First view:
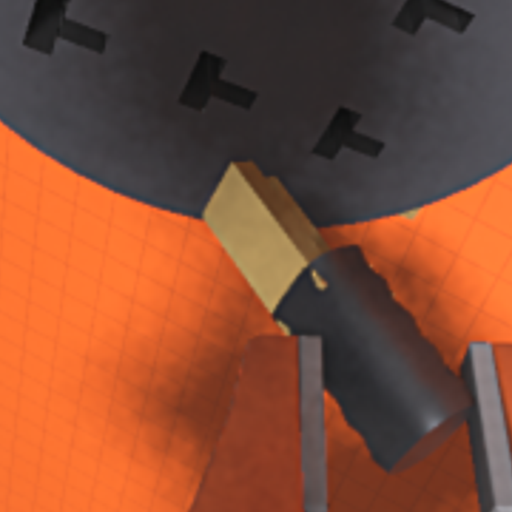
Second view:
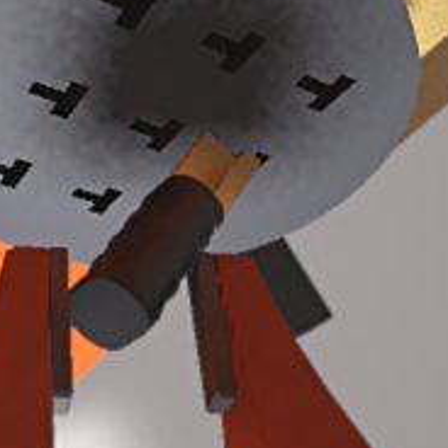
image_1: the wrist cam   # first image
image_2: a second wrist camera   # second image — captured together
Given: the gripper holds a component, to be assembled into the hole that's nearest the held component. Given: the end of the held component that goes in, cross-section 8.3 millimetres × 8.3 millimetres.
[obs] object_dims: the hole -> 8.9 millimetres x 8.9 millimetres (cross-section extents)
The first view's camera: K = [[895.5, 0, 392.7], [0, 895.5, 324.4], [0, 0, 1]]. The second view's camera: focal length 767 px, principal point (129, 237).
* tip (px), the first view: (244, 186)
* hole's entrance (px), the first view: (222, 89)
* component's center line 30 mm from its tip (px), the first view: (396, 391)
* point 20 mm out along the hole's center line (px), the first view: (219, 194)
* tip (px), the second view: (223, 155)
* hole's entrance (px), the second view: (227, 47)
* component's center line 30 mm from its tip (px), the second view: (130, 281)
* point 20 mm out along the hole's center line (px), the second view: (244, 143)
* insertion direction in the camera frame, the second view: [-0.05, -0.83, 0.55]
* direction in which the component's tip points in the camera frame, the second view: [0.45, -0.57, 0.69]
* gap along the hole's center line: 21 mm
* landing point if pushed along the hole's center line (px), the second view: (207, 56)
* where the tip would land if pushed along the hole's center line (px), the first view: (243, 77)

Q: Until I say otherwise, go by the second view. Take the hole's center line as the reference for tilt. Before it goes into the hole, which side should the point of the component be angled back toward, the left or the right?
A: It should be angled back toward the left.

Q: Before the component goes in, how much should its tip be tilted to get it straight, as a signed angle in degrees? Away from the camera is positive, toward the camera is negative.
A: -23°

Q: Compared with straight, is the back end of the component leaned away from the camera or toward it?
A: Toward the camera

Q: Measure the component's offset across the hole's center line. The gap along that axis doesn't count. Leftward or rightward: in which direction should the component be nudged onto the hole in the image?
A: Rightward

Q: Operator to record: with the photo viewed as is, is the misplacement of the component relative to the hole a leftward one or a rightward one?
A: Leftward

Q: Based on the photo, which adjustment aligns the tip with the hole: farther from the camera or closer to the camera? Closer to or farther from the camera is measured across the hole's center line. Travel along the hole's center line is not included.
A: closer

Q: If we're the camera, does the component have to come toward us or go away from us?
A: toward us

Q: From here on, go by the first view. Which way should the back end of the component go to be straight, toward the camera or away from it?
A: Toward the camera, by 12°.
